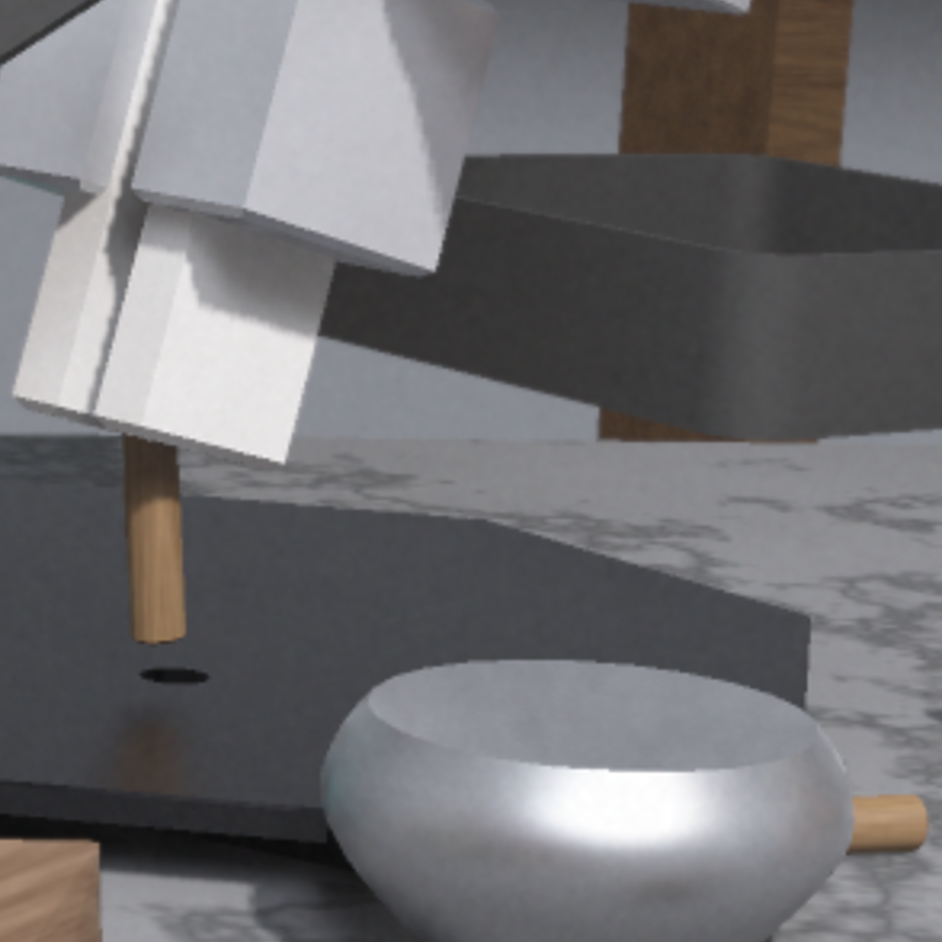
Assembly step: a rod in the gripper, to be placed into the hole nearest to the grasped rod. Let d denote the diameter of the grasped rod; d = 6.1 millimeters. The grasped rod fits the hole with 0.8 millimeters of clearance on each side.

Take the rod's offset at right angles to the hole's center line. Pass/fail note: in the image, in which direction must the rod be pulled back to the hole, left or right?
Right
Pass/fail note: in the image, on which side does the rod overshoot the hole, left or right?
Left
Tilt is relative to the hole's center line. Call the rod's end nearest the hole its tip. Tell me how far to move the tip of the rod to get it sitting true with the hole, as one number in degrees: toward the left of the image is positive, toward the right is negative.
6°
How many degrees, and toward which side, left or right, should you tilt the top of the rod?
6 degrees, right
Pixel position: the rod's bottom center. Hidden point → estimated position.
(158, 638)
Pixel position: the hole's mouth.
(174, 676)
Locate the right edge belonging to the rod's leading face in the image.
(181, 637)
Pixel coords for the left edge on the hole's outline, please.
(139, 674)
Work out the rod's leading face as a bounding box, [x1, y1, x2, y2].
[134, 632, 181, 644]
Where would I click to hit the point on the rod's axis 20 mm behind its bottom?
(150, 459)
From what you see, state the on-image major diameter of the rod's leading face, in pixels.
47 px
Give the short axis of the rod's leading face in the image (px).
12 px
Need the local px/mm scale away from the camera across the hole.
2.1
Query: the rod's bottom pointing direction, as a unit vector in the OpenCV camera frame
[0.02, 0.98, 0.17]
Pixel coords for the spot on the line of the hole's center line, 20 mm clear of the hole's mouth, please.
(185, 497)
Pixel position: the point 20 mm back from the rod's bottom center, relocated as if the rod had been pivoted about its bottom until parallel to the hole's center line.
(169, 458)
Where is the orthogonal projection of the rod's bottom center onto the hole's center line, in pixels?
(177, 635)
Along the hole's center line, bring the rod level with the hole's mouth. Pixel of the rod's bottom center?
(155, 679)
